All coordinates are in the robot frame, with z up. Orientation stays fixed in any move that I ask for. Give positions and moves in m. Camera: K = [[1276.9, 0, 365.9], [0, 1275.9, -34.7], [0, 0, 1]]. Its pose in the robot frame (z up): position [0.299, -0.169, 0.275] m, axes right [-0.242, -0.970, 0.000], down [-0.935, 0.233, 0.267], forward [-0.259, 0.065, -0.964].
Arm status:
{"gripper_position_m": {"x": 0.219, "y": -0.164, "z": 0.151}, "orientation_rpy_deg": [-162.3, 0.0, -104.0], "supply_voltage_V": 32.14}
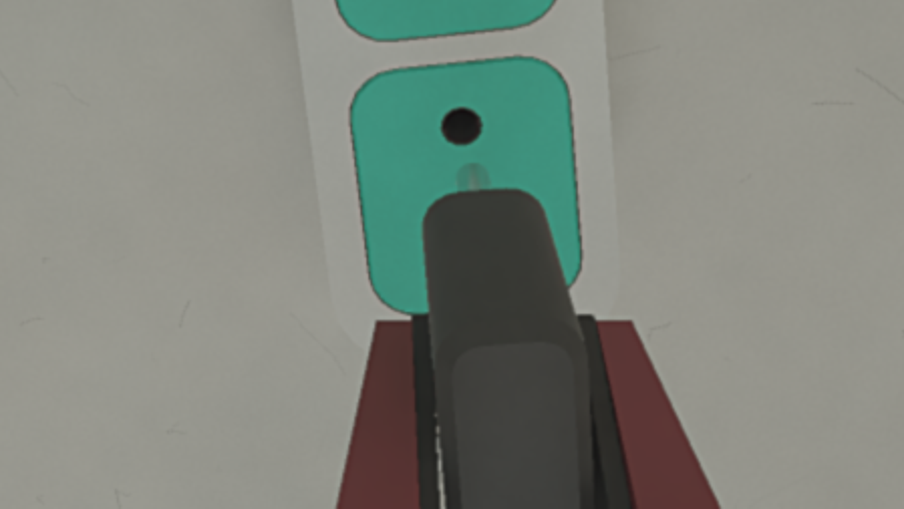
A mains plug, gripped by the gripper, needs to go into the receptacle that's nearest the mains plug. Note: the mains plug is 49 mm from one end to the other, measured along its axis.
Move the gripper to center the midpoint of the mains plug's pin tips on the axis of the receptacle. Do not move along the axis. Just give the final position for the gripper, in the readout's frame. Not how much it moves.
{"x": 0.221, "y": -0.164, "z": 0.151}

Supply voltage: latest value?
32.14 V
